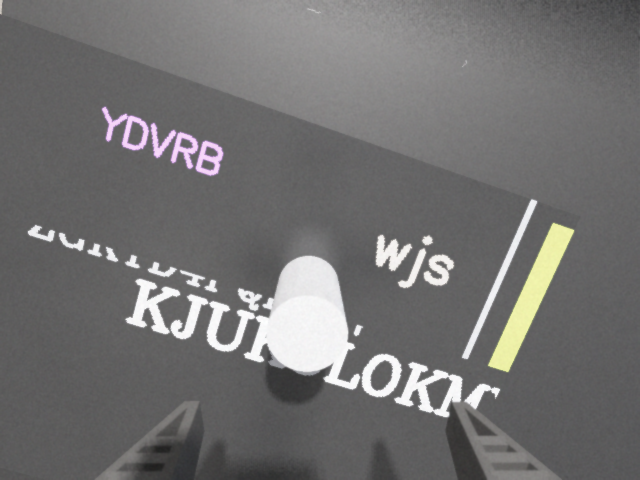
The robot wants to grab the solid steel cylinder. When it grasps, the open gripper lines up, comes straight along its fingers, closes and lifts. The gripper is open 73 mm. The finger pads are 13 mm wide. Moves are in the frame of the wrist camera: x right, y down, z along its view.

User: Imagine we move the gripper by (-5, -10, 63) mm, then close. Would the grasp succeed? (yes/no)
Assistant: no
